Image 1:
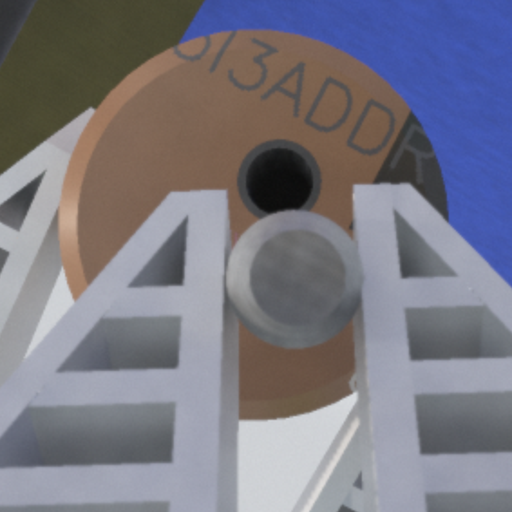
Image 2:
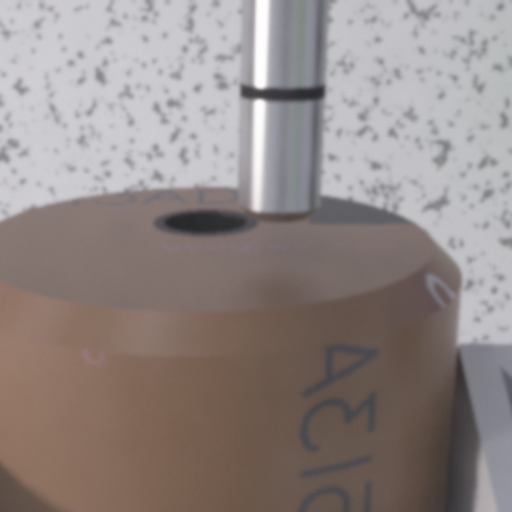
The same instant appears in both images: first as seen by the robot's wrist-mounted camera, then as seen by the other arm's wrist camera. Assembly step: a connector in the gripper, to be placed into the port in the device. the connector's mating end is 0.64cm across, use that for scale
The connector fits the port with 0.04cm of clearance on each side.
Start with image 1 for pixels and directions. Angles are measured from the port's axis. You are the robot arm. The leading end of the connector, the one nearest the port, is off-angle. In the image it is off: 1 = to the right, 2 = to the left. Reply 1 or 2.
2

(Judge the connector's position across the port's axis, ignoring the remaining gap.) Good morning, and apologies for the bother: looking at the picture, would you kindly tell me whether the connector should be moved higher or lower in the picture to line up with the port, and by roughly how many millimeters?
Higher, by 11 mm

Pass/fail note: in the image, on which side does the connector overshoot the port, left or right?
Right
